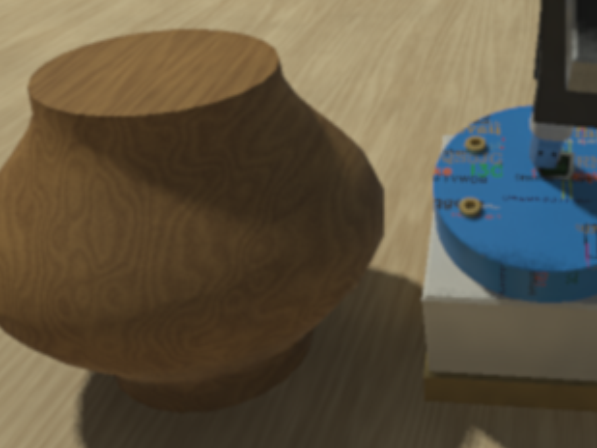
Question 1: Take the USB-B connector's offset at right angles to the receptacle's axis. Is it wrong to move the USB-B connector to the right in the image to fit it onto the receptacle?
No
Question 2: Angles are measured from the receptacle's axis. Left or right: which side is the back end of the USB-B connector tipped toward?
Right
